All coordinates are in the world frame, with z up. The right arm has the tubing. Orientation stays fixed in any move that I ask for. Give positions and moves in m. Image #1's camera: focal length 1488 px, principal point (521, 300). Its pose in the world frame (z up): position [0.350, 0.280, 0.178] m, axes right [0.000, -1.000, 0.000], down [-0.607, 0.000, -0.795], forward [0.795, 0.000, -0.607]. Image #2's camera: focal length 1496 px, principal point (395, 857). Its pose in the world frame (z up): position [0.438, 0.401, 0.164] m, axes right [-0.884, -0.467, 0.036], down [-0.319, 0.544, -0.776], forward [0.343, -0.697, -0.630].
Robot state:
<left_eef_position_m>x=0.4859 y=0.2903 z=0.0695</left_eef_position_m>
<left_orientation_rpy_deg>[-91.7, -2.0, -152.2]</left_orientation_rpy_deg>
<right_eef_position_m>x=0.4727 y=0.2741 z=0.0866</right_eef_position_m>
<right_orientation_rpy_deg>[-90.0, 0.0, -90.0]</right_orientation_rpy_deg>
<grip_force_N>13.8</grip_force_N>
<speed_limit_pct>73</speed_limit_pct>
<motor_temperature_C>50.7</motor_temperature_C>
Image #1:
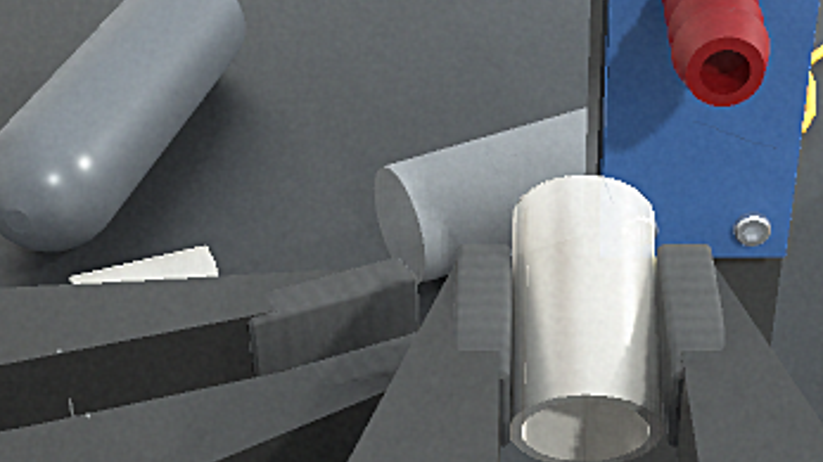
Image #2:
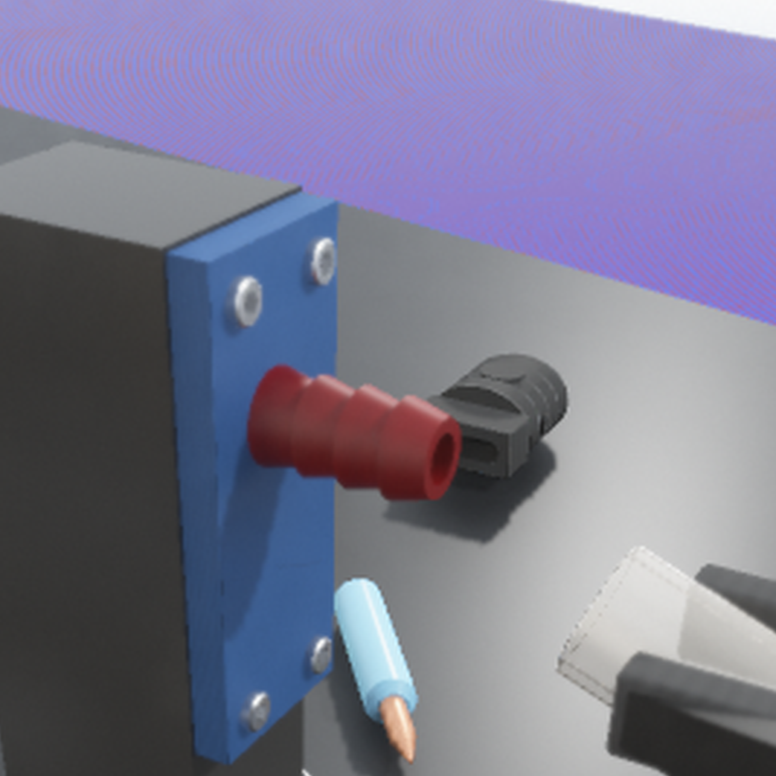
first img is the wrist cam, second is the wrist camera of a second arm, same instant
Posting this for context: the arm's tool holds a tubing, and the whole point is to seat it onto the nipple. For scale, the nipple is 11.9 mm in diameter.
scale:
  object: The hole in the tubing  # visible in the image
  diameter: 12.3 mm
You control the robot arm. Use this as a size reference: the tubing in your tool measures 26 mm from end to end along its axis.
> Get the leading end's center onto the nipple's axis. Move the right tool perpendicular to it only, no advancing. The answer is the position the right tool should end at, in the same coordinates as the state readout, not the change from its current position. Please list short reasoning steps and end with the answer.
Now at x=0.4727 y=0.2741 z=0.0866
Move by x=0.0000 y=-0.0176 z=0.0028
x: 0.4727 + 0.0000 = 0.4727
y: 0.2741 - 0.0176 = 0.2565
z: 0.0866 + 0.0028 = 0.0894
So: x=0.4727 y=0.2565 z=0.0894
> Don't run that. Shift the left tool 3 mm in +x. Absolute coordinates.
x=0.4889 y=0.2903 z=0.0695
